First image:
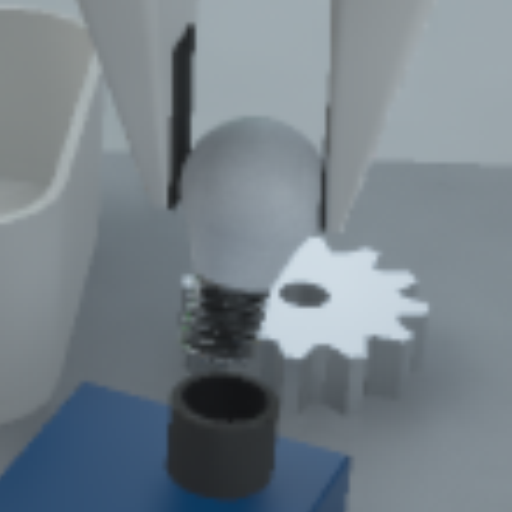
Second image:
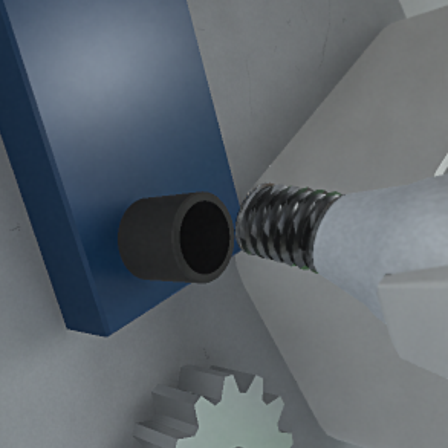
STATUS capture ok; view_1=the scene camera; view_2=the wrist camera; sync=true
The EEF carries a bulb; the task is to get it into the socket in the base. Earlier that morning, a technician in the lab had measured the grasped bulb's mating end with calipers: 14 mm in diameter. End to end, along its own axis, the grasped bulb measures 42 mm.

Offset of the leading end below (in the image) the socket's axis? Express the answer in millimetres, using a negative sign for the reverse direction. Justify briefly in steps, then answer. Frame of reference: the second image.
Leading end at x=257, y=218, socket at x=205, y=237
Gap along the axis ≈ 11.1 mm
Pushed straight in, it lands at x=205, y=221
Its miss has a component of 16.3 px toward the top of the picture
Scale that way ≈ 4.86 px/mm
Offset = 16.3 / 4.86 = 3.4 mm
Answer: -3.4

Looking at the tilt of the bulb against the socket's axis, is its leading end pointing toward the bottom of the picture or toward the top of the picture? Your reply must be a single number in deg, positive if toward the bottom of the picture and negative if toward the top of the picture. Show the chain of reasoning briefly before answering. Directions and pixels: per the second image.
Leading end at x=257, y=218
20 mm back along its center line: x=381, y=244
If it were straight, that would be at x=384, y=211
The difference has a component of 33.2 px toward the bottom of the picture
At about 6.5 px/mm, that's 33.2 / 6.5 = 5.1 mm
Its rear end leans asin(5.1 / 20) = 15° that way, so its leading end points toward the top of the picture
Answer: -15
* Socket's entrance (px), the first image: x=225, y=398
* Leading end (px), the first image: x=216, y=351
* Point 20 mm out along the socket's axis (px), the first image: x=232, y=300
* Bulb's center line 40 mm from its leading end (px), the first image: x=267, y=130
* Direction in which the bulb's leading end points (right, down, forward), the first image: [-0.17, 0.93, 0.32]
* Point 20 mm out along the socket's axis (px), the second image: x=307, y=235
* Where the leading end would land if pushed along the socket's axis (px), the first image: x=211, y=405
